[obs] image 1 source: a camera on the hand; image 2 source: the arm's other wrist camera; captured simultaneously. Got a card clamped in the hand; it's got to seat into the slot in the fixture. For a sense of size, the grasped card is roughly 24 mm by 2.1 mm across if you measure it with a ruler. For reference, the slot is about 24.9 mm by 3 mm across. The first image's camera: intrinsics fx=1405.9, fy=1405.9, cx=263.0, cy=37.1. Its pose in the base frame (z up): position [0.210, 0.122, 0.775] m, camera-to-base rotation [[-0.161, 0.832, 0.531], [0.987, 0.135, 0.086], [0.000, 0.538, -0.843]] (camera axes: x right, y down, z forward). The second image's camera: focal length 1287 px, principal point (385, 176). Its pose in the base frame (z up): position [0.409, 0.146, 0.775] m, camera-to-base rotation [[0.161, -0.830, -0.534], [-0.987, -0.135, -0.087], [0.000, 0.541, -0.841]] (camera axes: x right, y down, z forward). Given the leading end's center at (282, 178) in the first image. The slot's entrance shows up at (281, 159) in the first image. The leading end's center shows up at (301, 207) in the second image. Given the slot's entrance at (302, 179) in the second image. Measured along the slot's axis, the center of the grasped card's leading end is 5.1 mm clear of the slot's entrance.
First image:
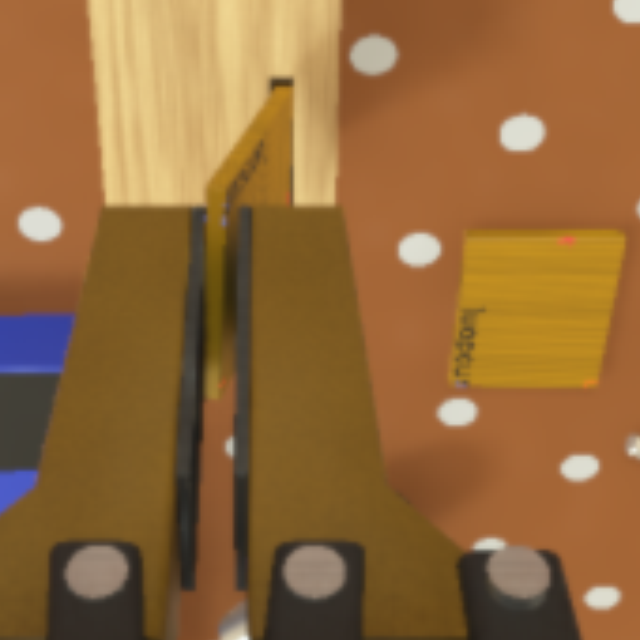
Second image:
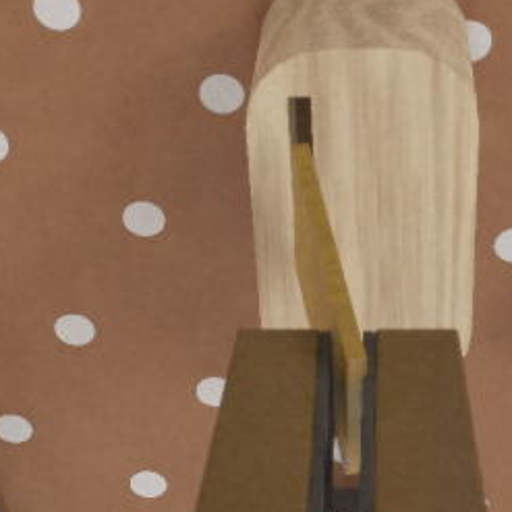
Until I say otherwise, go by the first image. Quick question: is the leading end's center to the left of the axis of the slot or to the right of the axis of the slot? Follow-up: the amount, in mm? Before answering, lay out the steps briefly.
Leading end at (282, 178), slot at (281, 159)
Gap along the axis ≈ 5.1 mm
Pushed straight in, it lands at (281, 153)
Its miss has a component of 0.1 px right
Scale that way ≈ 7.92 px/mm
Offset = 0.1 / 7.92 = 0.0 mm
So: 0.0 mm
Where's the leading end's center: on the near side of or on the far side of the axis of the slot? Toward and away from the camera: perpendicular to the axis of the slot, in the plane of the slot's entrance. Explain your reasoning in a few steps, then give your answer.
The first image: leading end at (282, 178), slot at (281, 159)
The second image: leading end at (301, 207), slot at (302, 179)
Let g be the gap along the axis, d the offset away from the first image's camera, and s the offset to the right in the first image
s ≈ 0.0 mm
In the first image it looks 2.3 mm out along the axis: 0.61 g + 0.79 d = 2.3
In the second image it looks 3.6 mm out along the axis: 0.55 g - 0.83 d + 0.12 s = 3.6
Solving: g = 5.1 mm, d = -1.0 mm
So: Near side
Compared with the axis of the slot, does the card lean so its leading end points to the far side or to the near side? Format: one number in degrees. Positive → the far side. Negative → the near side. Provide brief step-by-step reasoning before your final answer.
Leading end at (282, 178)
30 mm back along its center line: (218, 287)
If it were straight, that would be at (285, 355)
The difference has a component of 56.5 px to the near side
At about 7.06 px/mm, that's 56.5 / 7.06 = 8.0 mm
Its rear end leans asin(8.0 / 30) = 15° that way, so its leading end points to the far side
So: +15
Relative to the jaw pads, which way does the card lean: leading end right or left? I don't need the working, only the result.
Right
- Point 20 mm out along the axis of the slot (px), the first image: (283, 266)
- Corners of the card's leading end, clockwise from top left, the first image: (277, 85), (294, 86), (287, 267), (270, 265)
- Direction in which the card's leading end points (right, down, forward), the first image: [0.23, -0.28, 0.93]
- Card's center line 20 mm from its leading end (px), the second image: (333, 334)
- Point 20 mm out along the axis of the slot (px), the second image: (293, 272)
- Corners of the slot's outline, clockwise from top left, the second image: (286, 96), (310, 96), (317, 256), (295, 256)
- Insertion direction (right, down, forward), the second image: [0.00, -0.54, 0.84]
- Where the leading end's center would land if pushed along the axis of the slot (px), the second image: (303, 186)
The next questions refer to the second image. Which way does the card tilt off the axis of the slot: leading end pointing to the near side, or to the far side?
Near side
